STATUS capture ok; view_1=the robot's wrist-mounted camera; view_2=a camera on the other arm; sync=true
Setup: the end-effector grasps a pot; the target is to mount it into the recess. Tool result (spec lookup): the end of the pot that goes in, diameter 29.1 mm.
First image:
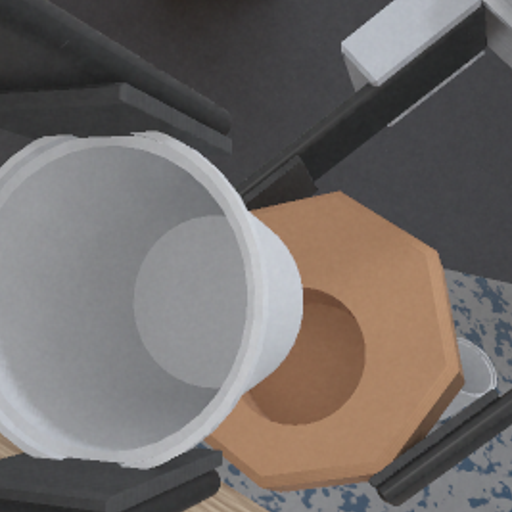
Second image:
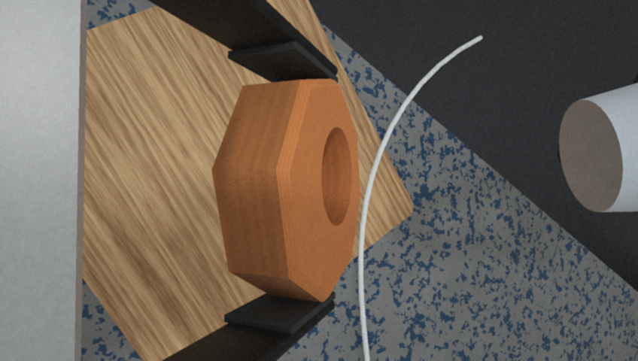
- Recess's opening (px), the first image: (295, 354)
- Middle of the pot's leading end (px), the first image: (213, 301)
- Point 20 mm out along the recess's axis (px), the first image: (271, 336)
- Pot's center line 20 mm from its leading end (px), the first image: (164, 300)
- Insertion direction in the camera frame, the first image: [0.35, 0.26, 0.90]
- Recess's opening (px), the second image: (338, 176)
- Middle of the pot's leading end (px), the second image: (586, 156)
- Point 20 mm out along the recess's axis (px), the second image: (401, 176)
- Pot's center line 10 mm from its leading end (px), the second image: (630, 149)
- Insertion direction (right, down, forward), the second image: [-0.94, -0.01, 0.35]
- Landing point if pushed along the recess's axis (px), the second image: (338, 159)
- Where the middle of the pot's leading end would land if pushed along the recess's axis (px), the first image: (309, 373)

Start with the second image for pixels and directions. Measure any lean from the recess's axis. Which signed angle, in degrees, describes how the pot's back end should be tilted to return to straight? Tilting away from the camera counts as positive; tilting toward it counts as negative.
-10°

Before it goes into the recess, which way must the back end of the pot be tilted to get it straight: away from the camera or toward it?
The back end must be tilted 10° toward the camera.

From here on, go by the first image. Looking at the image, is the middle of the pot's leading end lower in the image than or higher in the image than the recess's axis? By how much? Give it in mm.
5 mm lower

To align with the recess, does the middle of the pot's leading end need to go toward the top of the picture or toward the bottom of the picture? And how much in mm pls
5 mm up

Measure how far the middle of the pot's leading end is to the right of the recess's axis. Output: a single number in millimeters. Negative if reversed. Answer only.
+3

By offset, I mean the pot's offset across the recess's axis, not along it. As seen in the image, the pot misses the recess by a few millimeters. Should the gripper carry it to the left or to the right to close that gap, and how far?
To the left, 3 mm

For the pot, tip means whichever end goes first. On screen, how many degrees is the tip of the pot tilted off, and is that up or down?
13°, up

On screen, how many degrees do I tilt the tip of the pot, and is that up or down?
13°, down
